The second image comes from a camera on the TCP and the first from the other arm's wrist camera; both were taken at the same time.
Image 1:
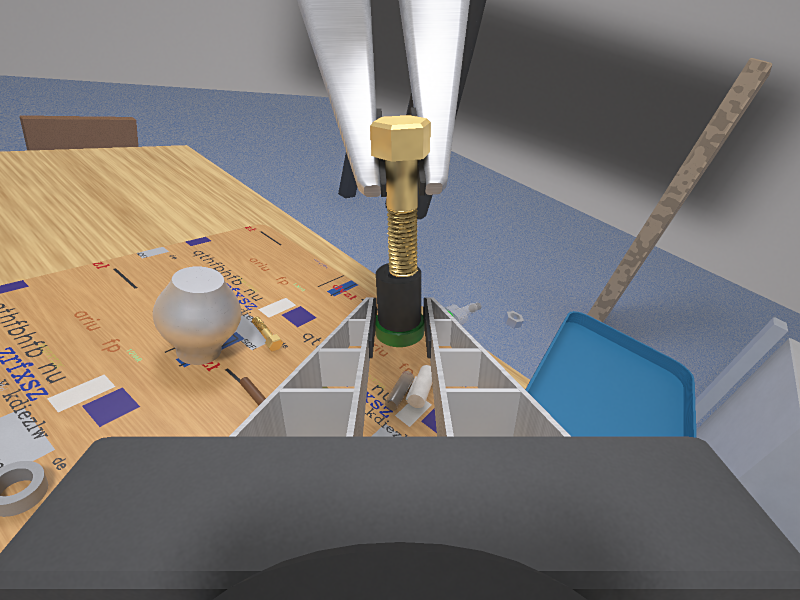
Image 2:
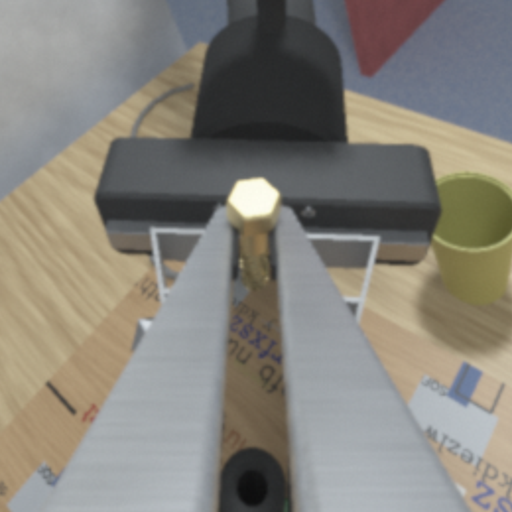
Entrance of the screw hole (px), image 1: [398, 271]
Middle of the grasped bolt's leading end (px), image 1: [403, 270]
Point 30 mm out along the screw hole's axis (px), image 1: [396, 198]
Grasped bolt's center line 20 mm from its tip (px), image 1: [401, 200]
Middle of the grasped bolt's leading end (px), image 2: [254, 279]
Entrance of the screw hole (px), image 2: [252, 486]
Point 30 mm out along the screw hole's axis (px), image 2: [251, 445]
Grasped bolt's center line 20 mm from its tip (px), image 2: [254, 240]
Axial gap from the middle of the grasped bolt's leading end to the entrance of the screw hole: 25.0 mm
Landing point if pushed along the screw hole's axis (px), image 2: [254, 320]
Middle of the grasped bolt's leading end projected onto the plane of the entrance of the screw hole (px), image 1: [404, 342]
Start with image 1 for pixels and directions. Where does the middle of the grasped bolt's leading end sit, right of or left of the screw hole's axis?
Right
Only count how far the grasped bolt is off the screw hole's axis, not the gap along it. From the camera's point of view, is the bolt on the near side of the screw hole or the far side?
The near side.
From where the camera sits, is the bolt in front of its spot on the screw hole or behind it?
in front
